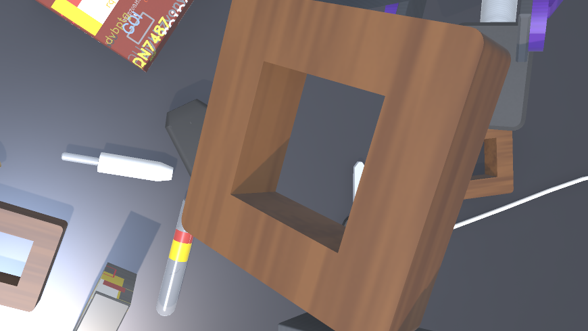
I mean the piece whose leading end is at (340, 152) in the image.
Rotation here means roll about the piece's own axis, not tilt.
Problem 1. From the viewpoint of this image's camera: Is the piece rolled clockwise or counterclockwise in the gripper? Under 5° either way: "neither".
Clockwise

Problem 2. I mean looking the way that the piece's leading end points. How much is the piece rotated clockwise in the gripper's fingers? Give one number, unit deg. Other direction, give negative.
18
